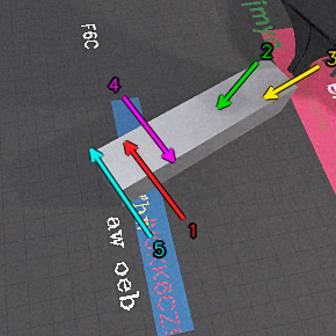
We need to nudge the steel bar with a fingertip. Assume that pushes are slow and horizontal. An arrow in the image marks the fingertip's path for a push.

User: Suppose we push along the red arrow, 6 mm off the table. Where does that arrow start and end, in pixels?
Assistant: From [183, 218] to [126, 143]

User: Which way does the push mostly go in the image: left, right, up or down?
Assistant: up

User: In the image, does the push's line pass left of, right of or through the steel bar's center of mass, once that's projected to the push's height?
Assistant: Left of it

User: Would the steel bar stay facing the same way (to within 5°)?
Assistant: No.
